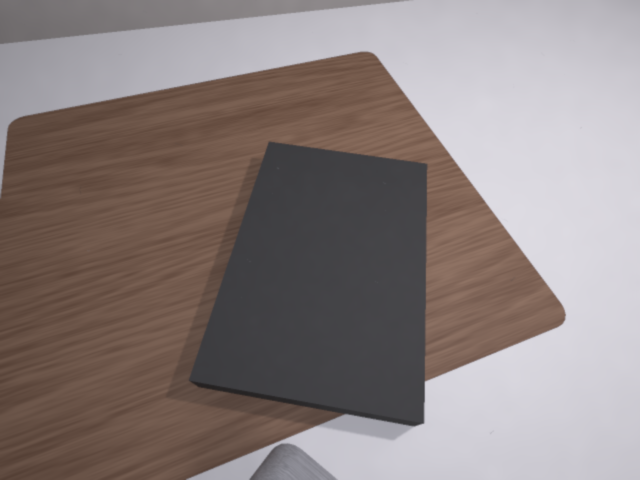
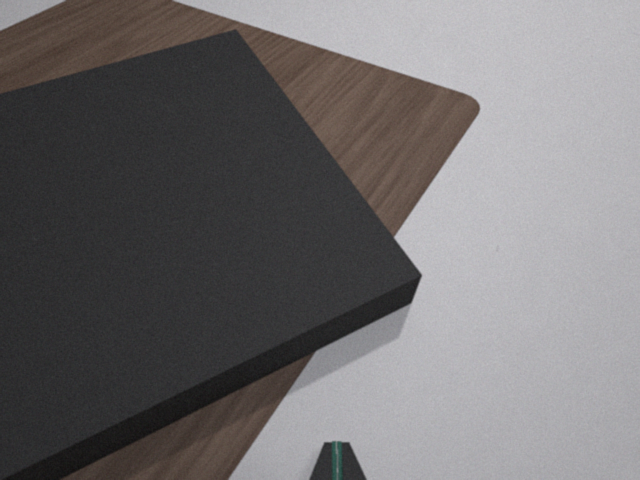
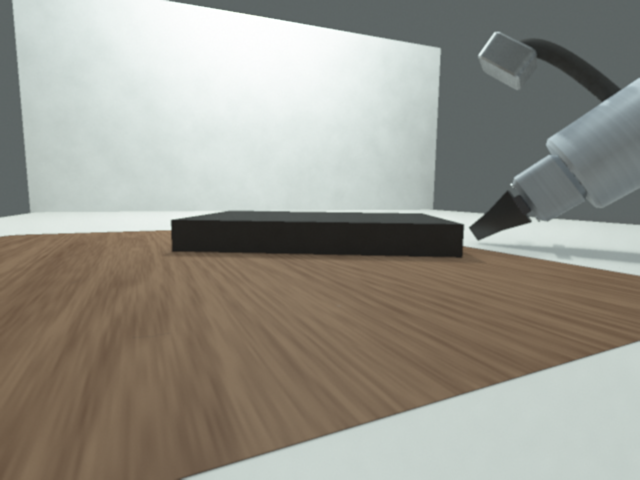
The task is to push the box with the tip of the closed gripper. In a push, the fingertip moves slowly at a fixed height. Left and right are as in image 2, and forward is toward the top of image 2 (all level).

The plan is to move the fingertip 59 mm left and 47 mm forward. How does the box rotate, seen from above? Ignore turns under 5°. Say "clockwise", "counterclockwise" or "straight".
clockwise
